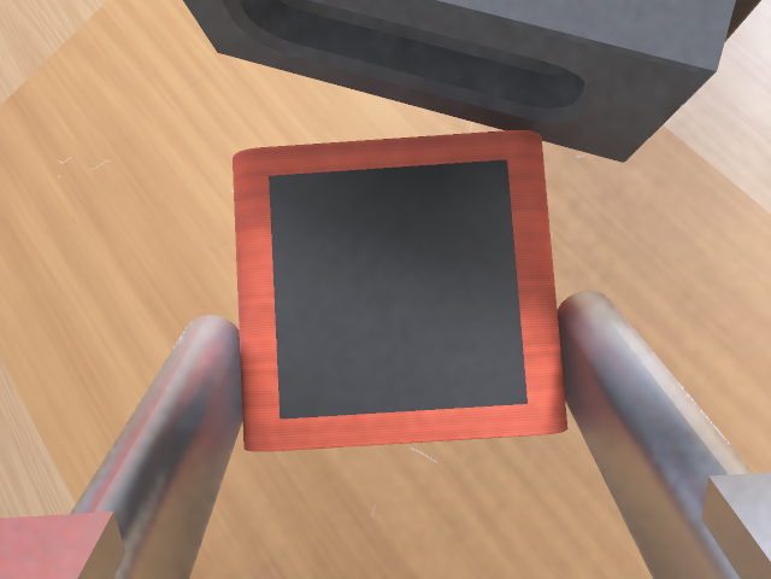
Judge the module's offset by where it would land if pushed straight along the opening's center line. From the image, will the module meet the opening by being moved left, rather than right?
Yes
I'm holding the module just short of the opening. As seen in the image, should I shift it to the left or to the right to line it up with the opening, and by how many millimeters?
To the left, 2.0 mm
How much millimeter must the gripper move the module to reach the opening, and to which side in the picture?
2.0 mm to the left
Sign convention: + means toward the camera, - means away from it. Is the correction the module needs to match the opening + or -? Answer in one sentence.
The correction is +.
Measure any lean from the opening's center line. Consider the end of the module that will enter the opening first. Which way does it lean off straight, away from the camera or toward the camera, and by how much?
Away from the camera, 2°
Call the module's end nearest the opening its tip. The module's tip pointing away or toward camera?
away
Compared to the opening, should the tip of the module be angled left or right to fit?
Right.
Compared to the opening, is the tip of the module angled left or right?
Left.
